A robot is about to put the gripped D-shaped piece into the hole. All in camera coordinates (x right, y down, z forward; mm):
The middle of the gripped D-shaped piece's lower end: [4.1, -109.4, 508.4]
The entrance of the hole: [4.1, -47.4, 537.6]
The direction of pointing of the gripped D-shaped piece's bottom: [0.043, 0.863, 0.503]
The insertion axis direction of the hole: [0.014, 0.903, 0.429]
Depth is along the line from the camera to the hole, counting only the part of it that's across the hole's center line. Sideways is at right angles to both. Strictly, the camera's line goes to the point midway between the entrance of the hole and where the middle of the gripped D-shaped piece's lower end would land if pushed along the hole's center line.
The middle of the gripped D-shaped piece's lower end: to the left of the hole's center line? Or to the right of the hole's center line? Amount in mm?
1.0 mm right
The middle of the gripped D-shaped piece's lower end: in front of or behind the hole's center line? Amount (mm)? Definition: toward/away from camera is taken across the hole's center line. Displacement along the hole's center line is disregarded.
0.2 mm behind
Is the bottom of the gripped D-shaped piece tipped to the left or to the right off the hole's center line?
Right
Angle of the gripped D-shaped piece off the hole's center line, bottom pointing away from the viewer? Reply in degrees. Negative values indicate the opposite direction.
4.8
